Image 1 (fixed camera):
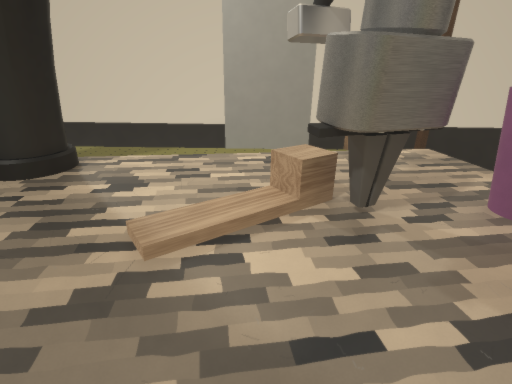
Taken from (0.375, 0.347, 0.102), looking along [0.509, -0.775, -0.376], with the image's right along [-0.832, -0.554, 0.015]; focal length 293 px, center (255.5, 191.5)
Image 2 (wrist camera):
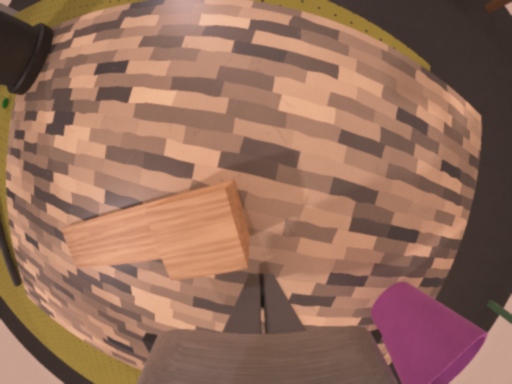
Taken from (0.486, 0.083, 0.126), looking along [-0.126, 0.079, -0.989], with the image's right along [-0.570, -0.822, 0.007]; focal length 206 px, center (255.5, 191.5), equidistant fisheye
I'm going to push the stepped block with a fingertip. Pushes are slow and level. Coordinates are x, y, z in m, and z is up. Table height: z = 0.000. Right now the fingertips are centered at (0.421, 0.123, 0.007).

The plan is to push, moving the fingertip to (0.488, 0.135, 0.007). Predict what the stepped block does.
It slides, and turns counterclockwise by about 20° (seen from above).

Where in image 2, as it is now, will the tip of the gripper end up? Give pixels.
(184, 208)

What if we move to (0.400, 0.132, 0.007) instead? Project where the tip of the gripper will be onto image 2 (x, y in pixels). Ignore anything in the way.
(267, 304)

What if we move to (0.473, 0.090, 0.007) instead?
(258, 186)
